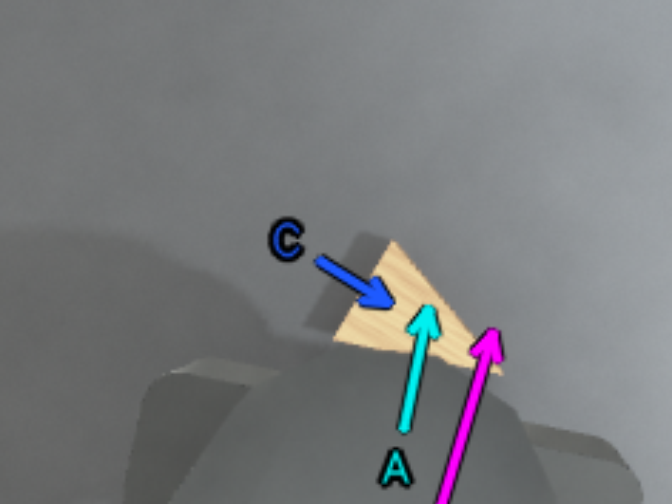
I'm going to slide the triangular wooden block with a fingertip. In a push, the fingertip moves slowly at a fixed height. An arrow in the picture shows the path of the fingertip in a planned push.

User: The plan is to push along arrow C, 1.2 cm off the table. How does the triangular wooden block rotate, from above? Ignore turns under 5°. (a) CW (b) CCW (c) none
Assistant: c
